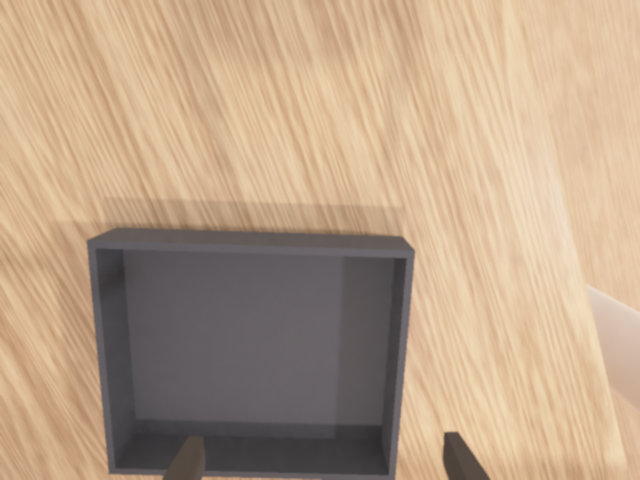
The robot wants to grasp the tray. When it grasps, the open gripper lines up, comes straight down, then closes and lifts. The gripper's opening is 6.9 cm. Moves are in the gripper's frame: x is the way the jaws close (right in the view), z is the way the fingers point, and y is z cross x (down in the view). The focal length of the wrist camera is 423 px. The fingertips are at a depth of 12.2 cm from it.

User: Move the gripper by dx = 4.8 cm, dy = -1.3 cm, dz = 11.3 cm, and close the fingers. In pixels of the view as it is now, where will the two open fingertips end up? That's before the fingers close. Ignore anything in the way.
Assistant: [345, 279] and [473, 277]

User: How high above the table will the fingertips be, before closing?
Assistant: 1.9 cm

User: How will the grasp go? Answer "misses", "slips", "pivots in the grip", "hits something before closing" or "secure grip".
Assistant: secure grip
